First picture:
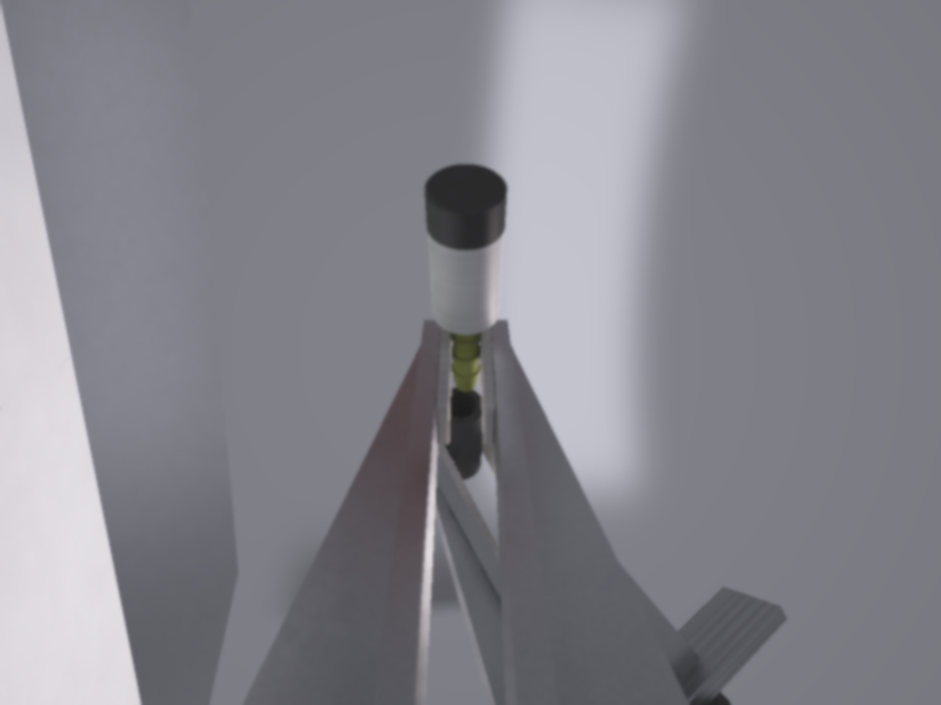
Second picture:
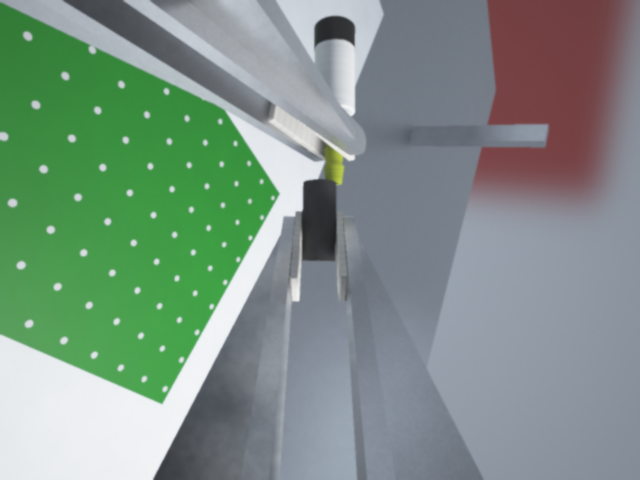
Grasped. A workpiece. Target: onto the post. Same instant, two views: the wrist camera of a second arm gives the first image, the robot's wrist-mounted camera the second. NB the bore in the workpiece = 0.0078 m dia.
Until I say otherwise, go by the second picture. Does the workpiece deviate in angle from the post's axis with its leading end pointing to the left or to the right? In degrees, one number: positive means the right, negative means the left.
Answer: 1
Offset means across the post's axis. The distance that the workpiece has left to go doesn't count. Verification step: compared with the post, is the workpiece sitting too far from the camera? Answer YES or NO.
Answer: NO
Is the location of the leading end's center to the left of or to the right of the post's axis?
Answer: Left
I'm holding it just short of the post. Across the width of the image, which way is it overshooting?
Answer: To the left.
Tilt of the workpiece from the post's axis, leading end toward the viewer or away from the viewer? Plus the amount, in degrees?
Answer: 0 deg
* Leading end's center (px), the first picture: (460, 404)
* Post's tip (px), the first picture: (465, 382)
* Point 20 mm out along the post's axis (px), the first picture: (465, 425)
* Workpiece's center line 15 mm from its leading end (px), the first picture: (460, 437)
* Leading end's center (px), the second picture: (319, 182)
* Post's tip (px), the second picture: (333, 183)
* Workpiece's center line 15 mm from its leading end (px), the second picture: (319, 224)
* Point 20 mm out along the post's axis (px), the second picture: (333, 238)
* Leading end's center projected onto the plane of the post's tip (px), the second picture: (319, 180)
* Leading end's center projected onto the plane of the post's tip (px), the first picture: (460, 403)
